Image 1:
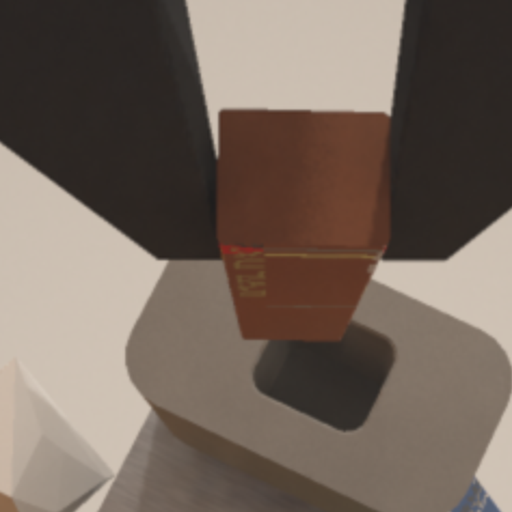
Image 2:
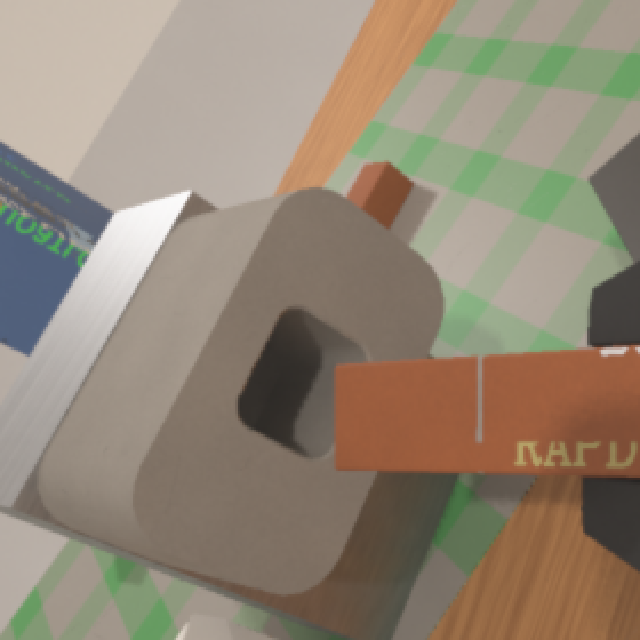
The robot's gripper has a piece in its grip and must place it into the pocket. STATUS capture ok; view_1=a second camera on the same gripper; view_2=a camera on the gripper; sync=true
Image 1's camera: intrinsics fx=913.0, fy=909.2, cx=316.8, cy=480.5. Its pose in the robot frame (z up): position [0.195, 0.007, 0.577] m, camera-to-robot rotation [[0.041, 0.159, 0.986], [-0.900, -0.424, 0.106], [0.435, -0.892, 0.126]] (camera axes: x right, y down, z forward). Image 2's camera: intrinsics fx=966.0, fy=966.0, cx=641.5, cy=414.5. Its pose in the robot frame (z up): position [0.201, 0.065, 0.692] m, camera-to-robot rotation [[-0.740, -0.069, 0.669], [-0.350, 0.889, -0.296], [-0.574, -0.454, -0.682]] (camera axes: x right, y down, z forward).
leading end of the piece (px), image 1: (291, 300)
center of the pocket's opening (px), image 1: (324, 365)
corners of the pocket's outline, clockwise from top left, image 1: (291, 294), (402, 346), (357, 438), (245, 385)
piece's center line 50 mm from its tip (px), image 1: (301, 201)
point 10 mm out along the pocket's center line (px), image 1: (325, 350)
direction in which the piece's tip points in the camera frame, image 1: [-0.05, -0.01, 1.00]
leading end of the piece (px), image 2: (367, 418)
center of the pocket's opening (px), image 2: (307, 384)
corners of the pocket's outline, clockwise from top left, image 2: (290, 299), (376, 355), (324, 466), (230, 417)
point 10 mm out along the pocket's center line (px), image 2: (341, 384)
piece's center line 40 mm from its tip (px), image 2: (585, 413)
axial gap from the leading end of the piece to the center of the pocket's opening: 23.5 mm
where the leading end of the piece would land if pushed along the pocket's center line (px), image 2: (285, 415)
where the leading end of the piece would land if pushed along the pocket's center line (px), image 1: (294, 344)

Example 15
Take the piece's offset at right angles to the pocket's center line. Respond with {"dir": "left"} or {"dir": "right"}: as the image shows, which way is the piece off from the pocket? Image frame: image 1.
{"dir": "left"}

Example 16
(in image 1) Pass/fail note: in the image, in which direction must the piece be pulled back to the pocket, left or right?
Right

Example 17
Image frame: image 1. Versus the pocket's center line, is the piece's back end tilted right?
yes

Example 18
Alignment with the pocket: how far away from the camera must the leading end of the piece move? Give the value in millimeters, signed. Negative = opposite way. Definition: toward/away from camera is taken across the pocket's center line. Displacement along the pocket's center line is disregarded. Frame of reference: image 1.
-3.8

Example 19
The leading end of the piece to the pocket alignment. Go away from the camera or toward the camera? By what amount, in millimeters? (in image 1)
toward, 3.8 mm

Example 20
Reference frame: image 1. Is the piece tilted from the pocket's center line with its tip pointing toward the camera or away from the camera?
away

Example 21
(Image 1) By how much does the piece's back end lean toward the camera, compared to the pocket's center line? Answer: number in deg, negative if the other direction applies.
8.1

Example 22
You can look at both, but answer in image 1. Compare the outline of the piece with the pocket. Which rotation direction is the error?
Counterclockwise

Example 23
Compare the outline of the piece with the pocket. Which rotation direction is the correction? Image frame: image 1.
Clockwise
